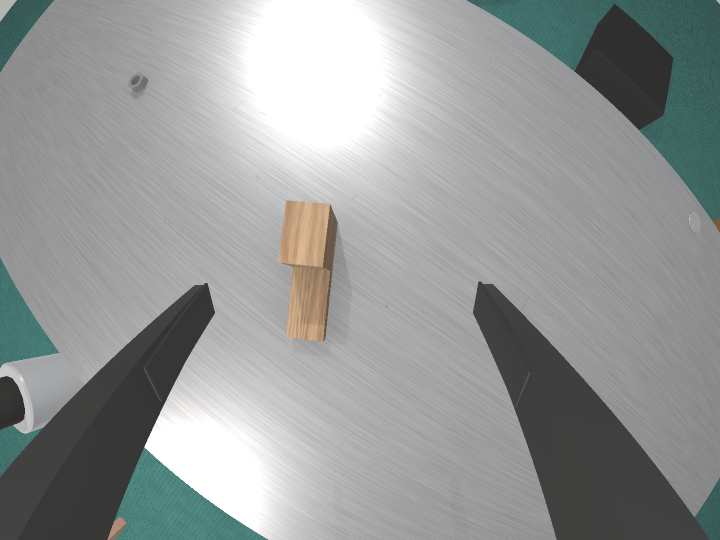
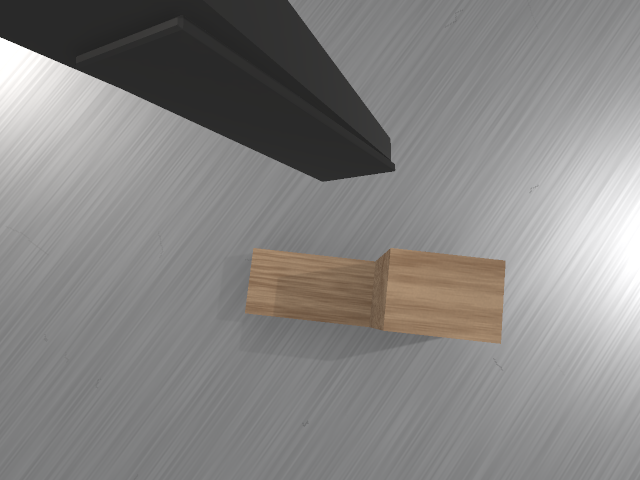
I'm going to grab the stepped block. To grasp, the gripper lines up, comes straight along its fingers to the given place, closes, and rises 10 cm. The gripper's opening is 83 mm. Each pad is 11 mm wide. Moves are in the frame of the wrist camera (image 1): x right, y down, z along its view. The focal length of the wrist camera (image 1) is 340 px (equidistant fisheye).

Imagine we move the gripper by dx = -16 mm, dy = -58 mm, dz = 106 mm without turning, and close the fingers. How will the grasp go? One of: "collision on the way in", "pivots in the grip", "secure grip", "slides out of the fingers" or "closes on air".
slides out of the fingers

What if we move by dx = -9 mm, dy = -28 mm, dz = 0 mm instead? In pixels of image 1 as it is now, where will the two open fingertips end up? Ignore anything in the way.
(187, 212) and (445, 205)

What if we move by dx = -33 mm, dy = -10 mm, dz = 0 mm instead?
(131, 266) and (367, 264)
